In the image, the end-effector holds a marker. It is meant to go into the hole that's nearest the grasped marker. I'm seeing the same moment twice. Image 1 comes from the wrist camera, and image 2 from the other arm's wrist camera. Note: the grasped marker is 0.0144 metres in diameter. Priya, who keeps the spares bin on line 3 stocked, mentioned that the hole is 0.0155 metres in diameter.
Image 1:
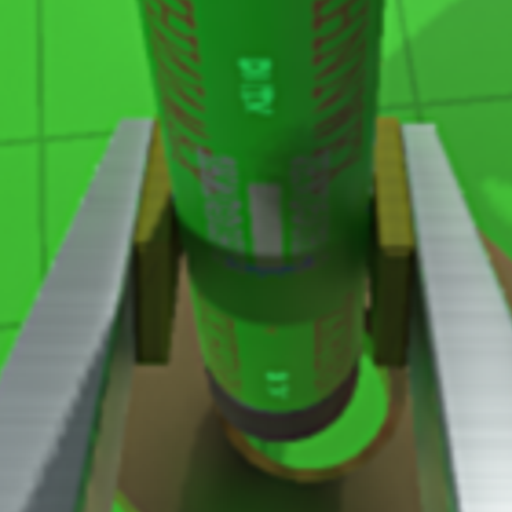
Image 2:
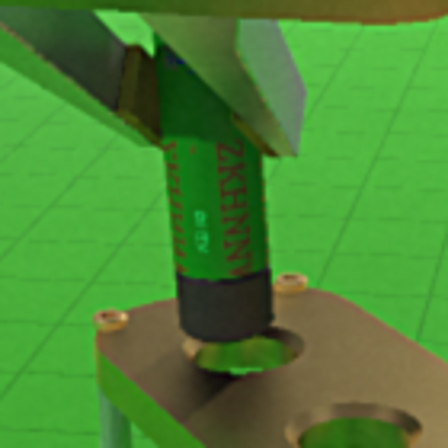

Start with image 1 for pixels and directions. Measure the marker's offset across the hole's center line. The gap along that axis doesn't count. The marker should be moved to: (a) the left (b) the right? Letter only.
b

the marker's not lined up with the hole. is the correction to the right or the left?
to the right

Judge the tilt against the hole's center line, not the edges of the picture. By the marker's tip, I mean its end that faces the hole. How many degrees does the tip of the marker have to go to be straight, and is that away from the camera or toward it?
2°, toward the camera

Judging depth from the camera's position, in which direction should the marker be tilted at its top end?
Away from the camera's position

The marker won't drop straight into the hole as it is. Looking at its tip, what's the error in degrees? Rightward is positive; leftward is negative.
+2°

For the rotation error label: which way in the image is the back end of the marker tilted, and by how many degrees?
Left, 2°
